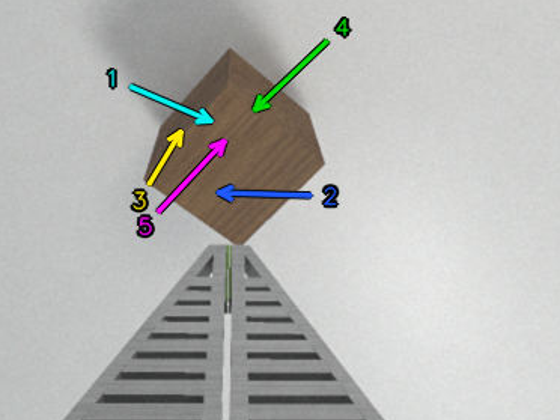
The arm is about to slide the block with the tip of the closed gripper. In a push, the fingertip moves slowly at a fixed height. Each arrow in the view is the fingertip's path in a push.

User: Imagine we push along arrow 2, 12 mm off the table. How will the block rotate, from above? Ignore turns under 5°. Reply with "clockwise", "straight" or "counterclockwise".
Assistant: clockwise
